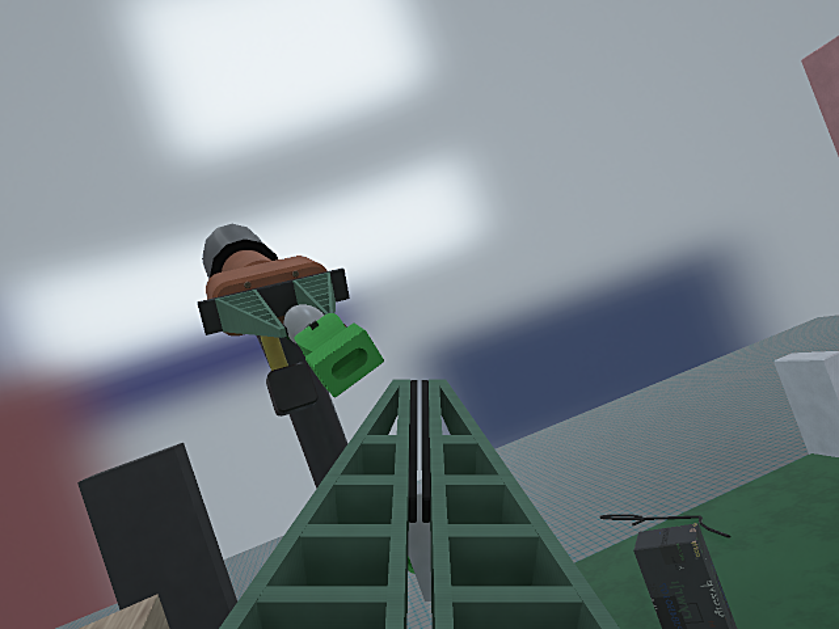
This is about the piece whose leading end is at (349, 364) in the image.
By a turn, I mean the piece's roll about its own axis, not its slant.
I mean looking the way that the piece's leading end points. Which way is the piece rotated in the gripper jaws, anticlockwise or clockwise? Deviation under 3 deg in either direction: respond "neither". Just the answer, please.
clockwise

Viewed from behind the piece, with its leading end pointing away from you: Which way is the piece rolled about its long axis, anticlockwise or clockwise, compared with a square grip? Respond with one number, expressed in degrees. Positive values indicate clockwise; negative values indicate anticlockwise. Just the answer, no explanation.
20.9
